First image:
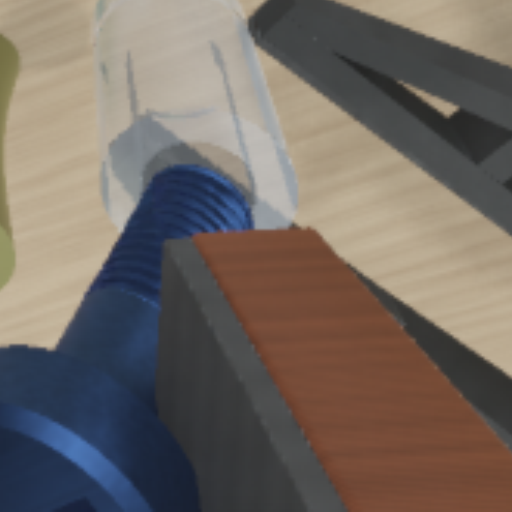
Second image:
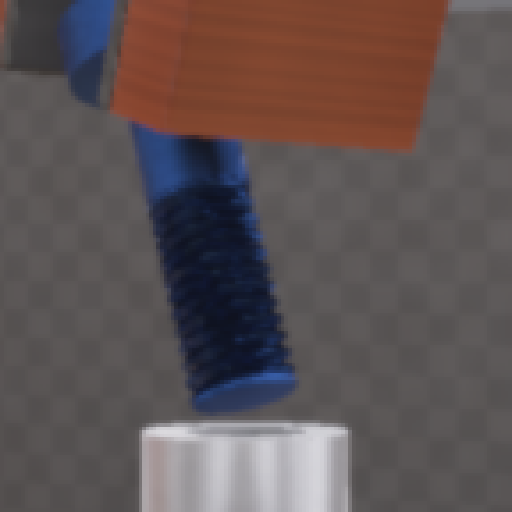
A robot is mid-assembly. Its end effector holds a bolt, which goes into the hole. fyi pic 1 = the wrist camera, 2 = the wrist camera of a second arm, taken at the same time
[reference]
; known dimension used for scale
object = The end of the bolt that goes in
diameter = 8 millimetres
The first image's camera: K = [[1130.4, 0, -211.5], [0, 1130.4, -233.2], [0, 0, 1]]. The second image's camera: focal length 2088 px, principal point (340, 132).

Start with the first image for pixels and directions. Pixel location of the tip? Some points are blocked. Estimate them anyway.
(200, 208)

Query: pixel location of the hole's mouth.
(197, 189)

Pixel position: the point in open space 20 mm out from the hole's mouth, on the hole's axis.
(235, 397)

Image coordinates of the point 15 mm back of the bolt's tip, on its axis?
(135, 339)

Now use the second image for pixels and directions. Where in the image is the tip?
(245, 398)

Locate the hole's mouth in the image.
(245, 431)

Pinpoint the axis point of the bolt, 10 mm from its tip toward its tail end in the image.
(215, 266)

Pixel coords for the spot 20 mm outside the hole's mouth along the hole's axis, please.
(246, 148)

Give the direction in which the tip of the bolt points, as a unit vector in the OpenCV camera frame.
[0.24, 0.91, -0.34]

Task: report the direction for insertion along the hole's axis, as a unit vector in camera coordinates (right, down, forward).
[0.00, 1.00, -0.06]

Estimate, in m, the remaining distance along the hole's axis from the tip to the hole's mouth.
0.0023 m

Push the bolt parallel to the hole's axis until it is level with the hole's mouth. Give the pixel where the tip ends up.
(245, 431)

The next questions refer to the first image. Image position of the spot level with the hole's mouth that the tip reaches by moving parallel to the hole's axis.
(197, 189)

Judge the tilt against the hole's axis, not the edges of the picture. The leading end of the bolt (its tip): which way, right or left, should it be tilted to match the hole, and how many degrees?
Left, 21°

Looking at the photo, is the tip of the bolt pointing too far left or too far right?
It's pointing too far right.
